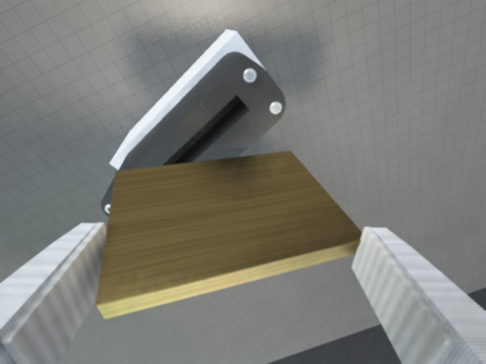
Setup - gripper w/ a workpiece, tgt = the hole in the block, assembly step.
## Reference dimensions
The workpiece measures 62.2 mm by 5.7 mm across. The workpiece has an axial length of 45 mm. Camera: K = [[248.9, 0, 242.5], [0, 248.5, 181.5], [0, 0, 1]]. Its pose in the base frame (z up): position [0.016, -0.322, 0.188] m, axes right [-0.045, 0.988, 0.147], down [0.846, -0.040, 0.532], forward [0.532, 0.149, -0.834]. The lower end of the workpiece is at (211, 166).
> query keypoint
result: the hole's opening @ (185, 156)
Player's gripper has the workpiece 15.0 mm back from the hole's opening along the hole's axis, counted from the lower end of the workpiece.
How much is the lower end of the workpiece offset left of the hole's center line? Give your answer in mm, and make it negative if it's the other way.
-10.0
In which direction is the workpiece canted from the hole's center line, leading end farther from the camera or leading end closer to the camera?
Closer
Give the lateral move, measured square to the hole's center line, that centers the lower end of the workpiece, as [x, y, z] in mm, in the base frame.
[3.3, -10.3, 0.0]
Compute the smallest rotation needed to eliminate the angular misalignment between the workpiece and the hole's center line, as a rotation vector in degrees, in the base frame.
[9, -5, 0]
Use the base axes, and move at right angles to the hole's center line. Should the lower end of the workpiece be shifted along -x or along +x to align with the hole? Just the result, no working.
+x
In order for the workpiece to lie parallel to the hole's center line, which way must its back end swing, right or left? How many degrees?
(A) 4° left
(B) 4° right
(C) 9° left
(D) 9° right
C
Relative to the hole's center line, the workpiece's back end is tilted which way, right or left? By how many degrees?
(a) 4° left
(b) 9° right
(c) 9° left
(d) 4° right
b
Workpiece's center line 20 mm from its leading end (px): (225, 202)
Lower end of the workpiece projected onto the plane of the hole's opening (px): (210, 148)
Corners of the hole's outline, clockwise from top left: (128, 197), (236, 94), (249, 109), (142, 207)
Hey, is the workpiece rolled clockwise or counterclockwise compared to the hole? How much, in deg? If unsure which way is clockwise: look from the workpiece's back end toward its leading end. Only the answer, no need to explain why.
43° clockwise
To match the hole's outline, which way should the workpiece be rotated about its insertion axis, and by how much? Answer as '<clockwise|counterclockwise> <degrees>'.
counterclockwise 43
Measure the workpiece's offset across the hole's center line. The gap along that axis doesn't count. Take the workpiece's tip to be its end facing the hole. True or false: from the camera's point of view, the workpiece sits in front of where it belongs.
True
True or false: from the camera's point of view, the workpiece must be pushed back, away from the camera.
True
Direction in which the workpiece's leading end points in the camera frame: [-0.30, -0.60, 0.75]
